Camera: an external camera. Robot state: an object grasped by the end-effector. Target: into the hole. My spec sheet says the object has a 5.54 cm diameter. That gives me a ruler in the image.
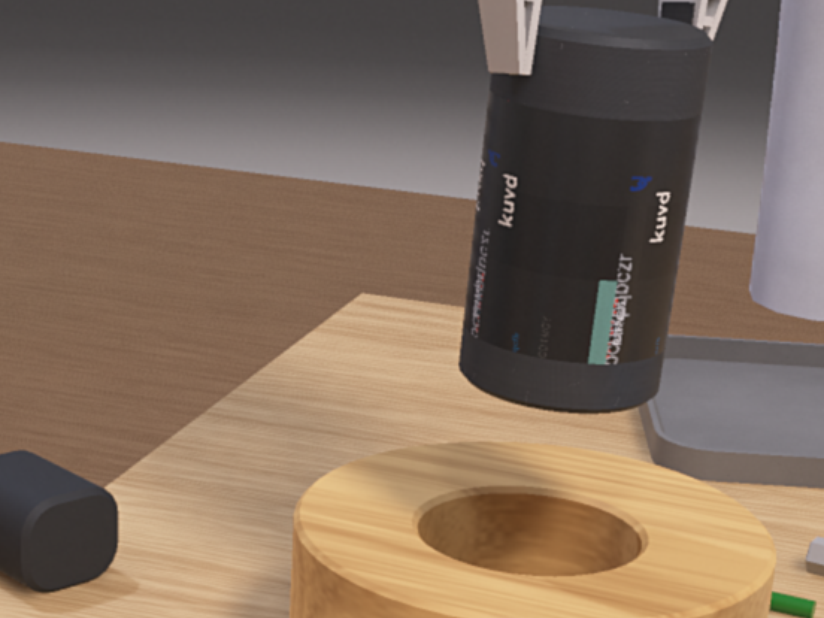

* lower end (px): x=557, y=382
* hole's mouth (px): x=529, y=528
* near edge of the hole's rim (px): x=525, y=572
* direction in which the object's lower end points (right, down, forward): [-0.09, 0.92, 0.39]
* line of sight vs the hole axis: 68.1°
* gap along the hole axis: 45.9 mm
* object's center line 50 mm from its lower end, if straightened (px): x=574, y=202
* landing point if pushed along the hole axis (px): x=543, y=535
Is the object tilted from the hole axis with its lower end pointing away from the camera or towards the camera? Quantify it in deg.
away, 0.2°
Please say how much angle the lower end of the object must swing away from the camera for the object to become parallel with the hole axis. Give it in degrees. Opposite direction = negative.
-0.2
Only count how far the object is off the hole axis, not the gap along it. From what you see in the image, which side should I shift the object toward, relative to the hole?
The left
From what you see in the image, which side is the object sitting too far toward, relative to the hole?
The right
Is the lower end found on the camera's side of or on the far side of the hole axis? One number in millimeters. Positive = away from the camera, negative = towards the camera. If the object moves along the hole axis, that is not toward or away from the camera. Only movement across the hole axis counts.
-4.4
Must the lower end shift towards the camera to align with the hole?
no
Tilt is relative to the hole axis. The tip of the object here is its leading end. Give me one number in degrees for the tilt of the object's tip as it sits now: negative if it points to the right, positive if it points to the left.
+2.1°
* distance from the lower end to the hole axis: 5.9 mm
